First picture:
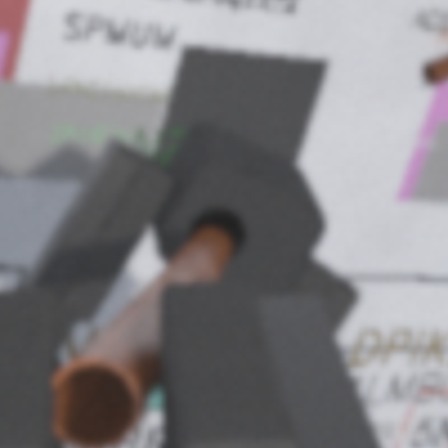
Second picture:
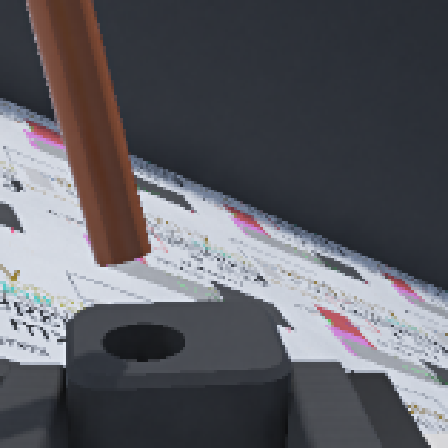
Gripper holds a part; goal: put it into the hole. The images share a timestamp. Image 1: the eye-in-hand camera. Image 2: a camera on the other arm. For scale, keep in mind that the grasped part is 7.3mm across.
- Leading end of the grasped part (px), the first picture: [210, 248]
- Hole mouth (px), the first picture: [217, 235]
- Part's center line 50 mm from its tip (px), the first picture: [192, 272]
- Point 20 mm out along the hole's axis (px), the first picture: [225, 268]
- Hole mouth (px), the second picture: [143, 341]
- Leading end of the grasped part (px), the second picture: [123, 256]
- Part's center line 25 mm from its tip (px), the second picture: [69, 43]
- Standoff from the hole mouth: 1.2 cm
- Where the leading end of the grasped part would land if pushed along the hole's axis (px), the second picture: [125, 342]
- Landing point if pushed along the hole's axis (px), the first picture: [206, 229]
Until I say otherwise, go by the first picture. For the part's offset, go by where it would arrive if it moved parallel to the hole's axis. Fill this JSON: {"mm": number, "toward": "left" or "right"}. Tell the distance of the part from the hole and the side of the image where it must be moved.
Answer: {"mm": 2, "toward": "right"}
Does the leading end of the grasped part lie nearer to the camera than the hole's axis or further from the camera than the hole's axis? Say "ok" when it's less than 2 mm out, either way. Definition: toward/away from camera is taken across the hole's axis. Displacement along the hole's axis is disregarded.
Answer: ok
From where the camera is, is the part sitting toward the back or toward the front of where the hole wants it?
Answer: front
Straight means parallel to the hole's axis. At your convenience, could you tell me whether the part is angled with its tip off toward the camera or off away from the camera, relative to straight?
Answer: Away
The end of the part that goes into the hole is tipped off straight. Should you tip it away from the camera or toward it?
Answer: toward
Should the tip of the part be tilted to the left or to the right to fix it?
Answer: The tip should be tilted to the left.
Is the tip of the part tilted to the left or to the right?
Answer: The tip is tilted to the right.
